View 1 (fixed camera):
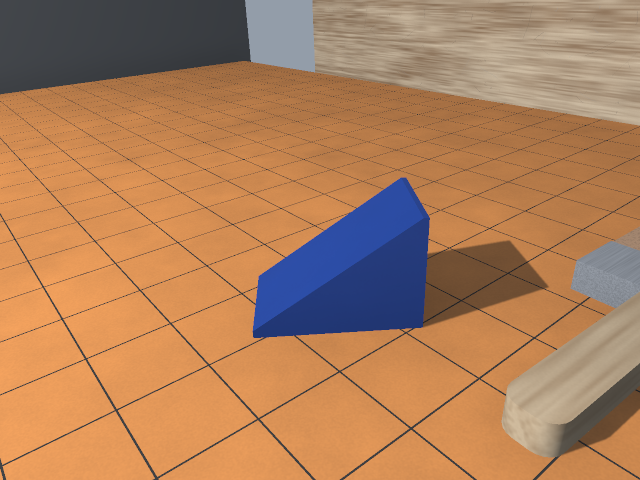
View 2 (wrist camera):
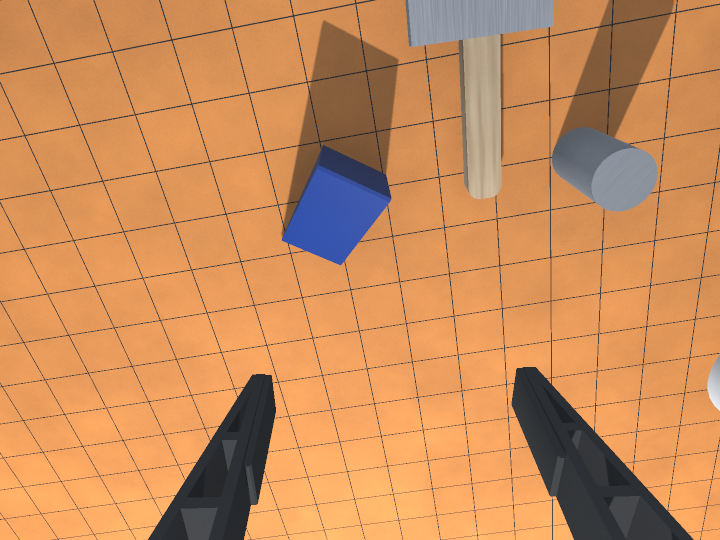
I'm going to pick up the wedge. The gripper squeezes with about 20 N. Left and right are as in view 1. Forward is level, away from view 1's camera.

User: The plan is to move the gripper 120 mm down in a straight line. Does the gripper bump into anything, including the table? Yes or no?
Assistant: No
